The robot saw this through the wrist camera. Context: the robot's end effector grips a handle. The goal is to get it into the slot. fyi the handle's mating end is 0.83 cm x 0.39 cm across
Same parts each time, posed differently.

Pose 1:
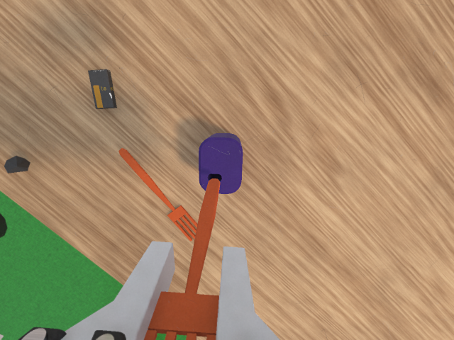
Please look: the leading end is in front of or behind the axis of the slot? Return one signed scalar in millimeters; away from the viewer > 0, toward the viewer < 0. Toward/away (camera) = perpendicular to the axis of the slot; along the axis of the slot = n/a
-1.6
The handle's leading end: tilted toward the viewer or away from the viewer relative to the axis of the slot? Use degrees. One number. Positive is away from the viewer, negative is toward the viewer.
-9
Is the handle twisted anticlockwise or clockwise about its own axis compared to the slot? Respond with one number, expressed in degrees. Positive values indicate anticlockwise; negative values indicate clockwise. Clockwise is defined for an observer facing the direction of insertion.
-2

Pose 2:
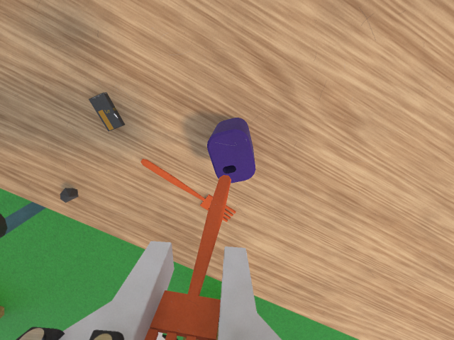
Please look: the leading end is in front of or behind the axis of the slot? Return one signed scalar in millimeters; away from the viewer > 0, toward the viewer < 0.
-3.4
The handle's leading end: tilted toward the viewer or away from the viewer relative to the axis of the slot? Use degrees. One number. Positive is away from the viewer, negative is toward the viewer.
-1
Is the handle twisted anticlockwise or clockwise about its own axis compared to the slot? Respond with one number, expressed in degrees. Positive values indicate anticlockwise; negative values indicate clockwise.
-19

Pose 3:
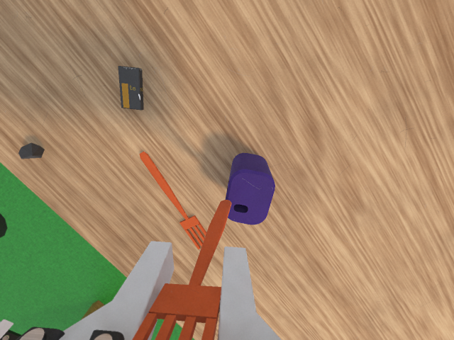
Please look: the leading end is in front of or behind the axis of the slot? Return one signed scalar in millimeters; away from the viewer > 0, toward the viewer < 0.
-5.0
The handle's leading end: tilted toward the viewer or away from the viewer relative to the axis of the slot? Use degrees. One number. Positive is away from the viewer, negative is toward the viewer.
10
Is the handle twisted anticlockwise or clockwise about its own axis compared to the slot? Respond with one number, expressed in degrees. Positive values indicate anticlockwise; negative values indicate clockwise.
14

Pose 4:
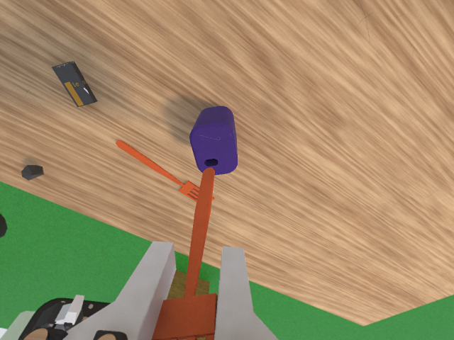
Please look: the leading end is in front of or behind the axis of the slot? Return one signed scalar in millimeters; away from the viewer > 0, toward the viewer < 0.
-5.1
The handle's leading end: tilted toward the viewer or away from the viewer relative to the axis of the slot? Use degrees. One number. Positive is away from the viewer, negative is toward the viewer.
2
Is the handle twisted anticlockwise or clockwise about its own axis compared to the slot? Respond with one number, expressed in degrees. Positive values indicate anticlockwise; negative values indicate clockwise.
6

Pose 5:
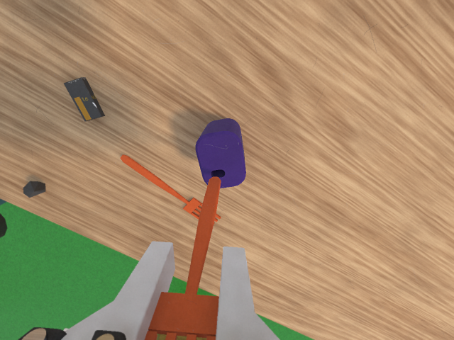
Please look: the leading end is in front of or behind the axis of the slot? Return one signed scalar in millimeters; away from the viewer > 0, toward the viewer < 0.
0.4
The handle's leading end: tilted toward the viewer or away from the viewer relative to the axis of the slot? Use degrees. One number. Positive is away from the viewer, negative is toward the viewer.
0
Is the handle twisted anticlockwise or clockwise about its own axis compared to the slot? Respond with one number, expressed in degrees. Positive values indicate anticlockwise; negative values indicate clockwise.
-13

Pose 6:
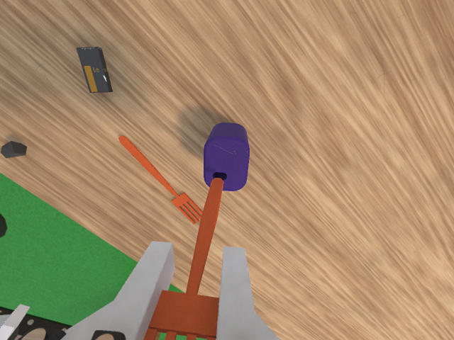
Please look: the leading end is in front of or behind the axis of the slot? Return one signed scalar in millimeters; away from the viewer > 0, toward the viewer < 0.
-1.3
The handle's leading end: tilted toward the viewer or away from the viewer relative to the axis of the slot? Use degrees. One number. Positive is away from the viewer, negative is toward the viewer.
0
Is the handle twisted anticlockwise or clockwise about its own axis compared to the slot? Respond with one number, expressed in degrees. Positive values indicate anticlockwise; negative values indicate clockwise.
-3

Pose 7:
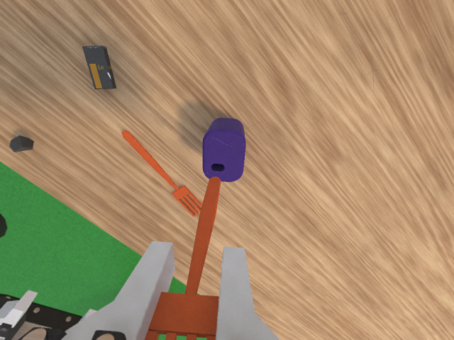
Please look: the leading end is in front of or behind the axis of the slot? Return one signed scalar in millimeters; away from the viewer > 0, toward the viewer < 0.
0.0
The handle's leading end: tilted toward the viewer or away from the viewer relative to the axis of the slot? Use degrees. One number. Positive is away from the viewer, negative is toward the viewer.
0
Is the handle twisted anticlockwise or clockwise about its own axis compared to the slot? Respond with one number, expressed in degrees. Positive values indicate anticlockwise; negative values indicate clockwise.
0

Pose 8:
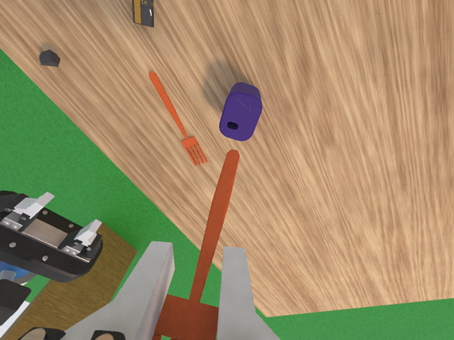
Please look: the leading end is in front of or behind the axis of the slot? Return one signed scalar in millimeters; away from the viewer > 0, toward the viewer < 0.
-7.4
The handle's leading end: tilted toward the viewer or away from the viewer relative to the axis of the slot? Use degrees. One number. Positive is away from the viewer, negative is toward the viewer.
-12
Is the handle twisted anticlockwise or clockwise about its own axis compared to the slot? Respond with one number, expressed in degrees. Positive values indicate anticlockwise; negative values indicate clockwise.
10
